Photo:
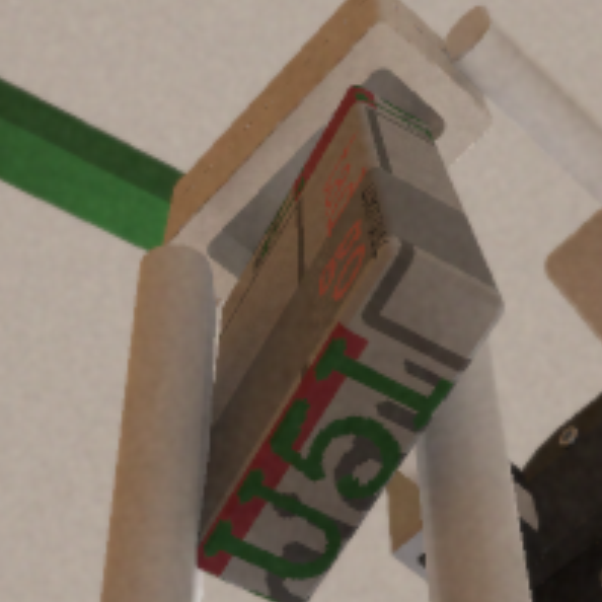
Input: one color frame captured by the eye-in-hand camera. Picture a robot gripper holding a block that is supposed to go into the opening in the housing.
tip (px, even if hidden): (322, 220)
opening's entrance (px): (322, 189)
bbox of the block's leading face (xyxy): [226, 88, 423, 341]
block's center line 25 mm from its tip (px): (327, 284)
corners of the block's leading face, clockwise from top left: (354, 88), (423, 126), (292, 341), (226, 308)
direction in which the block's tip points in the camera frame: [-0.01, -0.41, 0.91]
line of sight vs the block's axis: 19 deg
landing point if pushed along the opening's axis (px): (320, 188)

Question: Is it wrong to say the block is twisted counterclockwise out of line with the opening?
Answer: No

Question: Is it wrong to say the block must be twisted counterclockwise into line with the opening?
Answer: Yes

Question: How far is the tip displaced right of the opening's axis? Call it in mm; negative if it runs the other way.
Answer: 0

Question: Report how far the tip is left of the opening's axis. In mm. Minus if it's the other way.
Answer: 0

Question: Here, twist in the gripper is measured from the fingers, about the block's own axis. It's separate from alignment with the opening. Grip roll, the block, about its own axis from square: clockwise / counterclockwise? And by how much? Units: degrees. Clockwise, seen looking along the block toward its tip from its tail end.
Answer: 30 deg clockwise

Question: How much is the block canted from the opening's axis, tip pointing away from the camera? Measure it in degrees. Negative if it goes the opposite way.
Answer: 7

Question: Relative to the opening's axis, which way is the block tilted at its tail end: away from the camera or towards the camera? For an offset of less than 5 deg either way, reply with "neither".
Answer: towards
